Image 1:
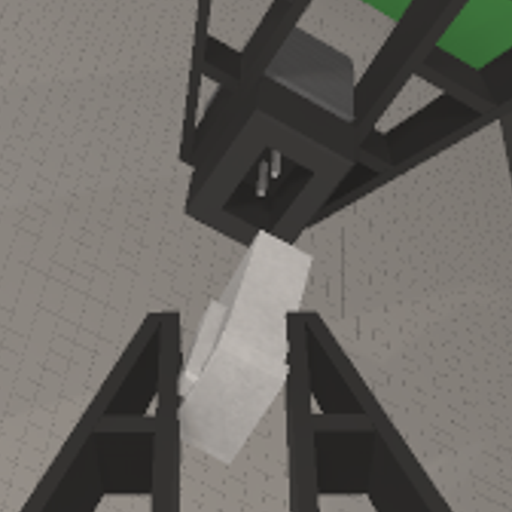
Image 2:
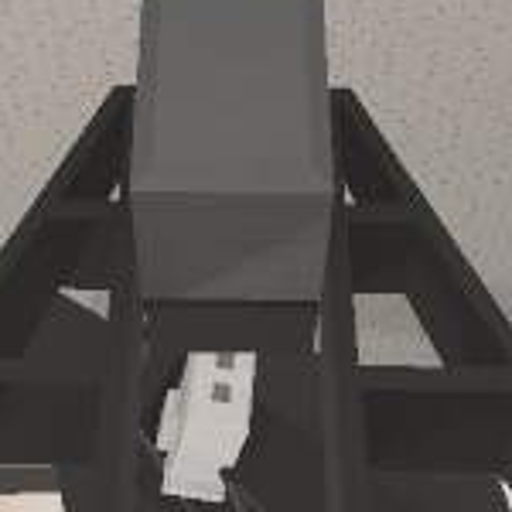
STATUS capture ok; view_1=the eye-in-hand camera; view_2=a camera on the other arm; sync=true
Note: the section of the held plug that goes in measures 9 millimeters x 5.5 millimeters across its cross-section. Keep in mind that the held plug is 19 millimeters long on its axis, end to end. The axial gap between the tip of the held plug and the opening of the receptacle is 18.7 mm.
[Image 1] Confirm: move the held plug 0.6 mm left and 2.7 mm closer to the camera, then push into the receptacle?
No. That move goes the wrong way. Swing the held plug's tail end 7 degrees right and 3 degrees farther from the camera, pivoting on its tip. Roll it 6 degrees clockwise, as seen from its tail end. Shift the held plug 0.6 mm left and 2.7 mm farther from the camera. Then guide it straight in.

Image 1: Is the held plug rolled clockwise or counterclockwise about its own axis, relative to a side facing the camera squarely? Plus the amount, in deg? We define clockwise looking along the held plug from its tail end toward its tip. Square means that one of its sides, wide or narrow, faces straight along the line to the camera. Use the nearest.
Clockwise, 11 degrees

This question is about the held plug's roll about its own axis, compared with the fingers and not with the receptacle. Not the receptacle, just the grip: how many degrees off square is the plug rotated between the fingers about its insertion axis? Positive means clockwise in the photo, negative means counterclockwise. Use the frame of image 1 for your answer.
26°

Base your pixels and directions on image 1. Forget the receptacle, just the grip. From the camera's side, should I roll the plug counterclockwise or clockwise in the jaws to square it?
counterclockwise

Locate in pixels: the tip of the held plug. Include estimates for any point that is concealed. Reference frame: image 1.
(266, 275)

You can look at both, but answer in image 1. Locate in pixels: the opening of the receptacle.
(267, 191)

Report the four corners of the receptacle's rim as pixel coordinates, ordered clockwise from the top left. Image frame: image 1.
(266, 145), (315, 172), (268, 234), (221, 208)

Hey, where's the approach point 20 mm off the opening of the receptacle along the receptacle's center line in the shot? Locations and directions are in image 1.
(256, 305)

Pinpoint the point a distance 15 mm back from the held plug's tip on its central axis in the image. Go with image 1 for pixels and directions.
(234, 373)

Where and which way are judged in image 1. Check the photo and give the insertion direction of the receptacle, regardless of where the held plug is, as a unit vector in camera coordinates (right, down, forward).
[0.10, -0.53, 0.84]

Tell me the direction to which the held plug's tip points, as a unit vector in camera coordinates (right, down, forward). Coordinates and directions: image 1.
[0.23, -0.47, 0.85]

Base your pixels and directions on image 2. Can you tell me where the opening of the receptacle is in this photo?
(231, 256)

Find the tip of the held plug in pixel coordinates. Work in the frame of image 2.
(223, 376)

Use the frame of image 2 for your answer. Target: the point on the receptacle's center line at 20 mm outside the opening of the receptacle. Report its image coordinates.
(230, 352)

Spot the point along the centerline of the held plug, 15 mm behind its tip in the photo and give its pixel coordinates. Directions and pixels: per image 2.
(203, 429)

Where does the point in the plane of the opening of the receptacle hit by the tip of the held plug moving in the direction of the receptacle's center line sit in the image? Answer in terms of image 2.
(222, 288)

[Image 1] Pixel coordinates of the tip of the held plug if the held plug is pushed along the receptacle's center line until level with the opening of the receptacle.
(274, 171)

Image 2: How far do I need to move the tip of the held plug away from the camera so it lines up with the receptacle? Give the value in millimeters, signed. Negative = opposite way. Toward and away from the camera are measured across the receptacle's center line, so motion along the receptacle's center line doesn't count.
+2.7

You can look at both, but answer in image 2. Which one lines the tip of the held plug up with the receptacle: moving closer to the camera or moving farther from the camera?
Farther
